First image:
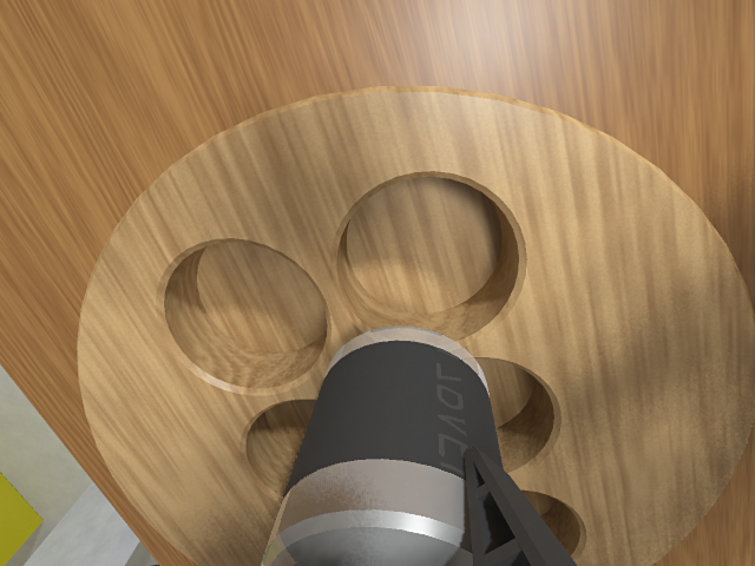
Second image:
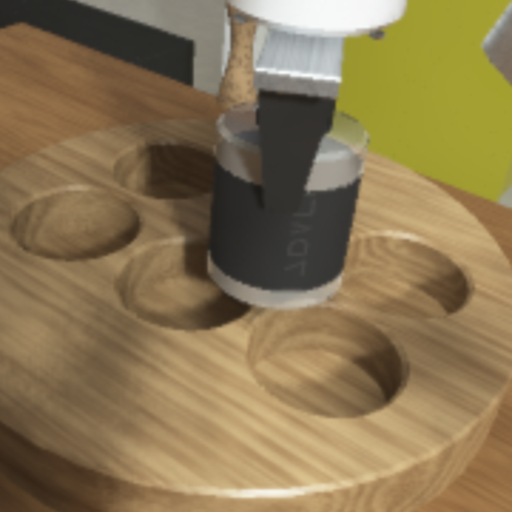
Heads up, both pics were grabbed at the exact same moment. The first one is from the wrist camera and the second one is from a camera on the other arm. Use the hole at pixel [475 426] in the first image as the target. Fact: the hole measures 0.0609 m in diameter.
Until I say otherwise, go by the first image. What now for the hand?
Swing the held workpiece's rear end 3° right and 3° to the near side, pivoting on its leading end. Move the held workpiece 24.4 mm right and 26.9 mm to the far side. Then push it straight in.
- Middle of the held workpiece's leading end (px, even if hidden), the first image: [404, 390]
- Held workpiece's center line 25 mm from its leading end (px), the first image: [400, 447]
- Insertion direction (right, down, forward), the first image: [0.07, -0.40, 0.91]
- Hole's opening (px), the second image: [188, 279]
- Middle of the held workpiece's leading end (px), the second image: [273, 272]
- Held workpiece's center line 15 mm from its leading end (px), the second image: [277, 242]
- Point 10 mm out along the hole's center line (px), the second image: [189, 261]
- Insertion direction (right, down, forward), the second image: [-0.06, 0.79, 0.61]
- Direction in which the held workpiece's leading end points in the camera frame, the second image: [-0.06, 0.84, 0.55]
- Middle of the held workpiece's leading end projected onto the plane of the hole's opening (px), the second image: [271, 288]
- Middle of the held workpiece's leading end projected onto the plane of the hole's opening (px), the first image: [404, 376]
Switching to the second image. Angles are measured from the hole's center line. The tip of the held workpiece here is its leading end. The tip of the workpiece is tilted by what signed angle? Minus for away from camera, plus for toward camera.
+4°
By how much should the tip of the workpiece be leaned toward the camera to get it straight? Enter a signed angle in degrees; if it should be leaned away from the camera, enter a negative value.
-4°
